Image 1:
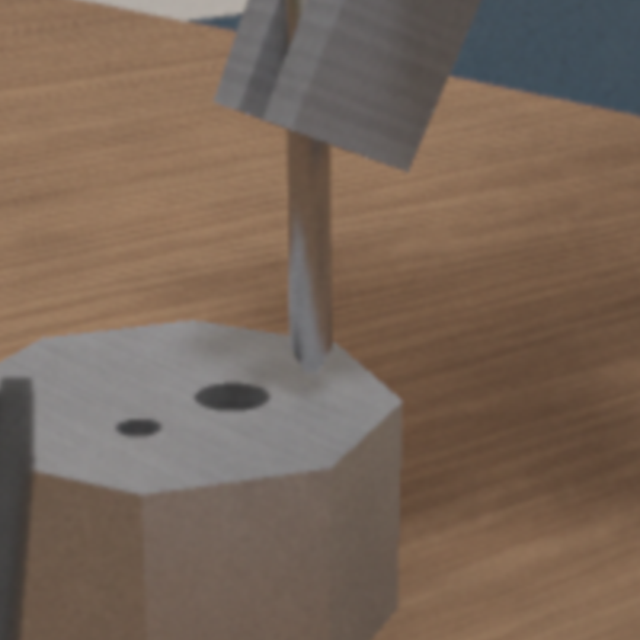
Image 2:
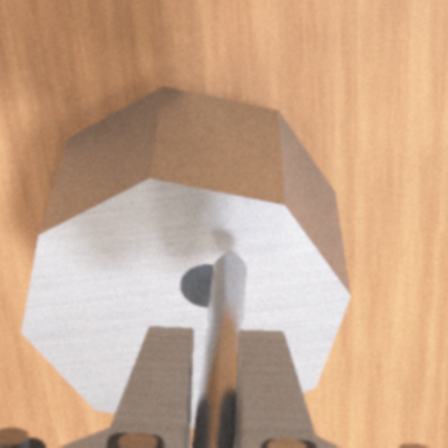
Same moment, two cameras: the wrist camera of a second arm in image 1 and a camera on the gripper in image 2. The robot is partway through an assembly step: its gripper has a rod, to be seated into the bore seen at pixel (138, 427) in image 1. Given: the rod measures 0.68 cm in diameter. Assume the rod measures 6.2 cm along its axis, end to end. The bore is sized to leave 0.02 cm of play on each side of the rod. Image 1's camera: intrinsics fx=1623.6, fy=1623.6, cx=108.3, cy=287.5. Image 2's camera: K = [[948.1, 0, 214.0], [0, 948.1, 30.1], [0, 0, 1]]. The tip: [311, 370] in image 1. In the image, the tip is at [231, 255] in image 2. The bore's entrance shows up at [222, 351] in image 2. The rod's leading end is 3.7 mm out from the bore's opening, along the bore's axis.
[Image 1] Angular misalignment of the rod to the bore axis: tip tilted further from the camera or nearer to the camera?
Nearer

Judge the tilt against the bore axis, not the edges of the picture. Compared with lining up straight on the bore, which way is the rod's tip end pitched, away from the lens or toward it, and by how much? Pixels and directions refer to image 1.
Toward the lens, 3°

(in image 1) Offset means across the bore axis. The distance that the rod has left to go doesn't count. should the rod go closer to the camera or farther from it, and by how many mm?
closer to the camera, 13.6 mm

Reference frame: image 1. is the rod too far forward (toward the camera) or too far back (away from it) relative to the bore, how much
too far back, 13.6 mm
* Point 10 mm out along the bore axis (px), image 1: [136, 365]
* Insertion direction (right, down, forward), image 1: [0.04, 0.95, 0.31]
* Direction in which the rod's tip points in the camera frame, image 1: [0.04, 0.97, 0.26]
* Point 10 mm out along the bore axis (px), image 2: [221, 386]
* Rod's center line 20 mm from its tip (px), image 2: [224, 325]
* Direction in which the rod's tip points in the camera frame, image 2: [0.08, -0.43, 0.90]
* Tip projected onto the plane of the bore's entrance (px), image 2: [231, 243]
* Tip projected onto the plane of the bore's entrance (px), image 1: [310, 392]

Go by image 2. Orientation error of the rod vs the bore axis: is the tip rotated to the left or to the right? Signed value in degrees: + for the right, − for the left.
3

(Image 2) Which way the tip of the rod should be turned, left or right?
It should be turned to the left.

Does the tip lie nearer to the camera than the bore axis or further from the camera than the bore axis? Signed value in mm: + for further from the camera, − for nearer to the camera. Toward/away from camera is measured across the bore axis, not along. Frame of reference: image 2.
-29.9

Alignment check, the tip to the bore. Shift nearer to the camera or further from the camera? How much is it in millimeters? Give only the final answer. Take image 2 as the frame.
Further, 29.9 mm
